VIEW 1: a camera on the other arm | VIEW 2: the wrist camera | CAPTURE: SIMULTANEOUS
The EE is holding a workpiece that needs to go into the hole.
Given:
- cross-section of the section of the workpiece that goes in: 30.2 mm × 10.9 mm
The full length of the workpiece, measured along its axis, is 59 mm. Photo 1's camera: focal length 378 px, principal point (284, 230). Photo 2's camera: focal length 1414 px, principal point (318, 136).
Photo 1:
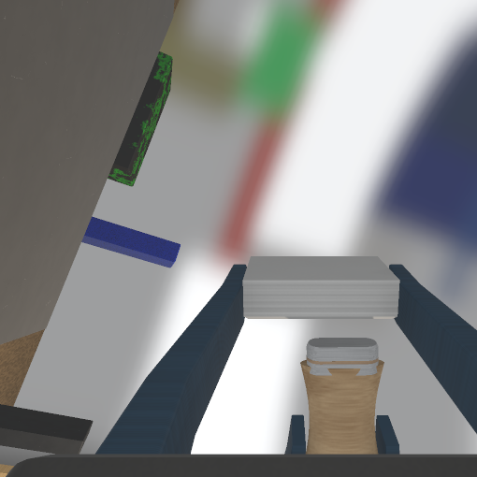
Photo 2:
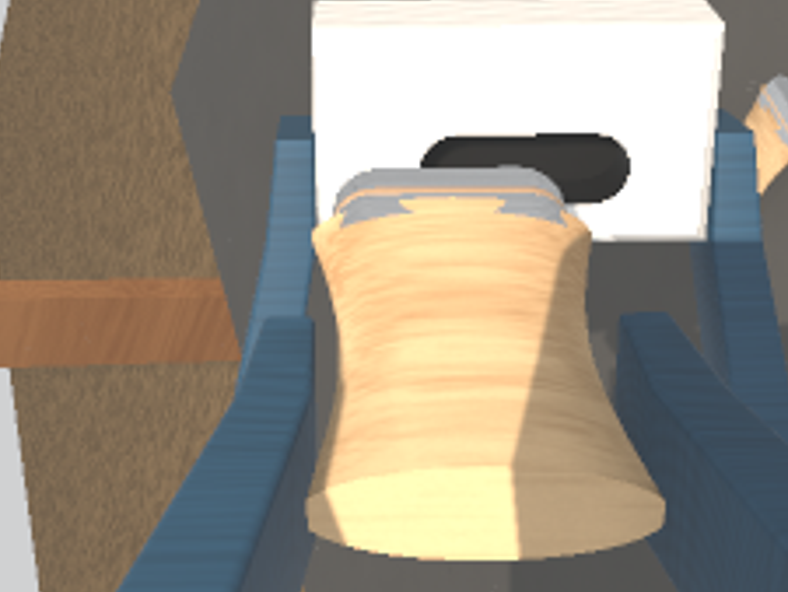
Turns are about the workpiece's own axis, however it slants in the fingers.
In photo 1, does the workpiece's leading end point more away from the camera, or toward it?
toward

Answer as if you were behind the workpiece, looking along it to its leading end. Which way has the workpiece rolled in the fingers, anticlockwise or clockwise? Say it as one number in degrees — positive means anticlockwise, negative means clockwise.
0
